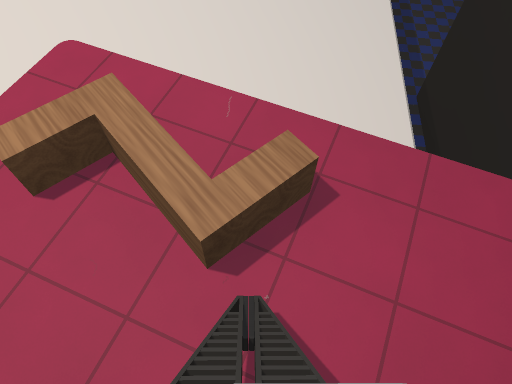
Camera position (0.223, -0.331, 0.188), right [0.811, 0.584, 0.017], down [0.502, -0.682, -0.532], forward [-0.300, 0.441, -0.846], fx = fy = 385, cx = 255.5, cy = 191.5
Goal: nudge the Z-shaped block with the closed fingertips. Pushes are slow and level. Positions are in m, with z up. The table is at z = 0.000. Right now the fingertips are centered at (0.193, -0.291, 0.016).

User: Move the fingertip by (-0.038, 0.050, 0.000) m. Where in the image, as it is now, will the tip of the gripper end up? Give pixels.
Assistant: (247, 183)

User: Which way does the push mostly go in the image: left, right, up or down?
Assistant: up

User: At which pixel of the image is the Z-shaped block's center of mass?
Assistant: (156, 164)

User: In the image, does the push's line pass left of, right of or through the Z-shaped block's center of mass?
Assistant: Right of it

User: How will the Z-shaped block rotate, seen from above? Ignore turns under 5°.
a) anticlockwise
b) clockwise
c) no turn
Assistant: a
